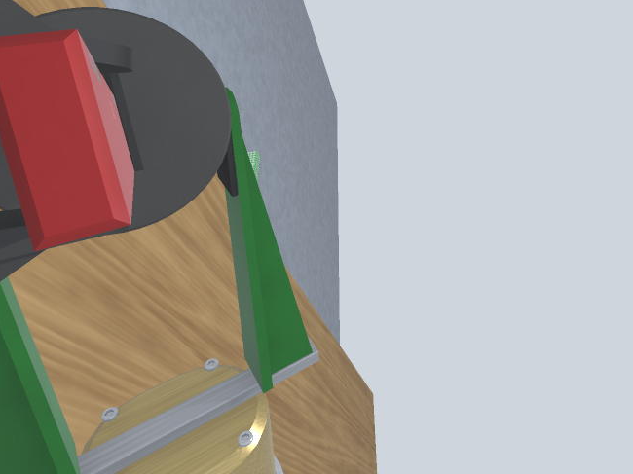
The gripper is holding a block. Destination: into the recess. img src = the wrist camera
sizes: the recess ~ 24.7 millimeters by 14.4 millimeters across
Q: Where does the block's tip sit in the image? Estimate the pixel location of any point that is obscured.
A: [106, 137]
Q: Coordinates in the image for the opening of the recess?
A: [91, 124]
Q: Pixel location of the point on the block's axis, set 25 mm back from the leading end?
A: [99, 137]
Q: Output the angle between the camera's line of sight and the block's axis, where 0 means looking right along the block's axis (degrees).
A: 2
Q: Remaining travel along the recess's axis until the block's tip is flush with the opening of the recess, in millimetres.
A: Can't tell exactly when looking along the axis: about 1 to 16 mm. A look from the side would help.
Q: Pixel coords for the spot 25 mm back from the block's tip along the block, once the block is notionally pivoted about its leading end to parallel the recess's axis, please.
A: [120, 143]
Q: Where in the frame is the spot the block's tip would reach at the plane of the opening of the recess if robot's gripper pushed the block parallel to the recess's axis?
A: [104, 137]
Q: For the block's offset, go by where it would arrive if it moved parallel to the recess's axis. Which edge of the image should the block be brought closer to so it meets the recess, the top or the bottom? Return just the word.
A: top
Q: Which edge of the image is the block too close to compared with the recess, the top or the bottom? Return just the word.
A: bottom
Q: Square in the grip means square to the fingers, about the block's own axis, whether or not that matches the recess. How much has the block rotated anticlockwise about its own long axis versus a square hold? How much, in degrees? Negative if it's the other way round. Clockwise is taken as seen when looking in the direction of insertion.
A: 14
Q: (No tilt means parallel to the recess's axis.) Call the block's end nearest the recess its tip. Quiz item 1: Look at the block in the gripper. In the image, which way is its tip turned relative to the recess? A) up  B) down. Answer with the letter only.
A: B
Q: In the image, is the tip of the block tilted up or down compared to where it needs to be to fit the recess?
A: down
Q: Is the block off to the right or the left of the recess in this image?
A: The right
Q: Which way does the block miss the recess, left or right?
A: right
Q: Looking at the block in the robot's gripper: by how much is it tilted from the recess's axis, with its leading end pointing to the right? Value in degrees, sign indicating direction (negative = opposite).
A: 7
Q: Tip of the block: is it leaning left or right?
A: Right.
